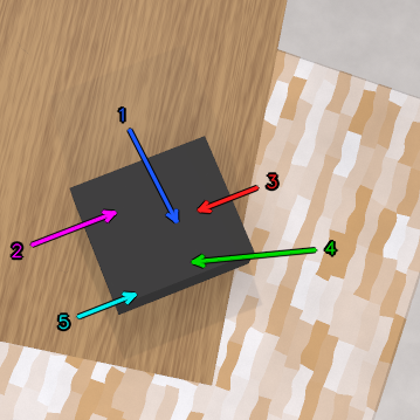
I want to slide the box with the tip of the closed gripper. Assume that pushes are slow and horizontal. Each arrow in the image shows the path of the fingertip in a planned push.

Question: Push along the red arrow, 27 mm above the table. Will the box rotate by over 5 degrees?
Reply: No.
